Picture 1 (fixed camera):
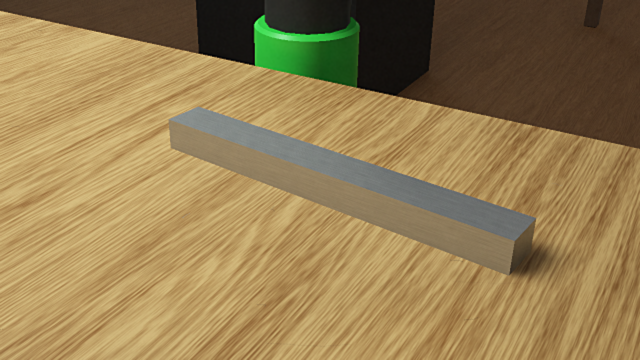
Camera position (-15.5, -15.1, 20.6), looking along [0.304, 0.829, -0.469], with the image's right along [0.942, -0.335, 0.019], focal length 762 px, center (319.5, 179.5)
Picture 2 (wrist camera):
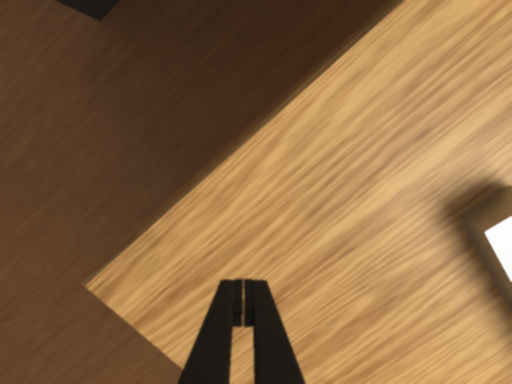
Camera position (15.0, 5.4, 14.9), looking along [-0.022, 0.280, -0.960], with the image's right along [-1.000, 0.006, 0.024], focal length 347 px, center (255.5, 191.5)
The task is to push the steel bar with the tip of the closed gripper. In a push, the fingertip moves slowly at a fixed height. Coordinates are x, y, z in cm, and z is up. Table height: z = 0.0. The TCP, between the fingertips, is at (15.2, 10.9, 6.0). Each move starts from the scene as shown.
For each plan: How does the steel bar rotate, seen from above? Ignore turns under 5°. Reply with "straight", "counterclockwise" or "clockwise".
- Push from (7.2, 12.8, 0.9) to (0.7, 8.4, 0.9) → clockwise
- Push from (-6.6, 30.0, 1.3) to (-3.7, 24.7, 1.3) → straight
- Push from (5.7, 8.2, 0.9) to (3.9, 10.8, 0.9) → straight
